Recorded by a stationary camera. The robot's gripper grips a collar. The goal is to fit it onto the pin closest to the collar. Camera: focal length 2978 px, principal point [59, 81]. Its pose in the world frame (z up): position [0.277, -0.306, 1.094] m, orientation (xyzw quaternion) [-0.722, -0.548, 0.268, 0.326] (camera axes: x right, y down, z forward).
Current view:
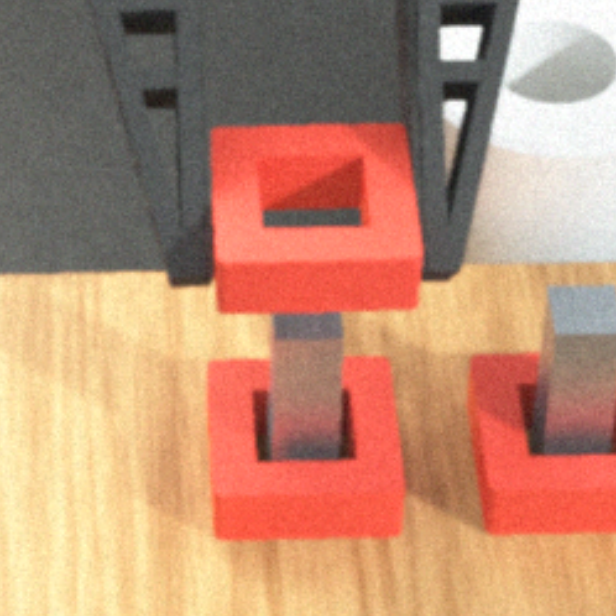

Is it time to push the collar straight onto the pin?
Yes. It's lined up and straight, so push it straight on.
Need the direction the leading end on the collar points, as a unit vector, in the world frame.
[0.00, 0.00, -1.00]
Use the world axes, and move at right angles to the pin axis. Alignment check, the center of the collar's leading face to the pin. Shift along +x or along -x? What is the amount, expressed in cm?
-x, 0.08 cm
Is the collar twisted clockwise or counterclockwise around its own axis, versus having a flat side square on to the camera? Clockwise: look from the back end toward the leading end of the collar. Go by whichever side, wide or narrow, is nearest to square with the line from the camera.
Counterclockwise
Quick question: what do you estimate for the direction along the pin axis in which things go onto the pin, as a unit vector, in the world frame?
[0.00, 0.00, -1.00]
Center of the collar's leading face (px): [311, 244]
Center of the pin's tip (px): [307, 315]
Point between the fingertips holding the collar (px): [312, 279]
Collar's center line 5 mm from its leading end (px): [312, 209]
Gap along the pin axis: 1.08 cm
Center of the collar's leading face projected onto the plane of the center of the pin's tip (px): [308, 320]
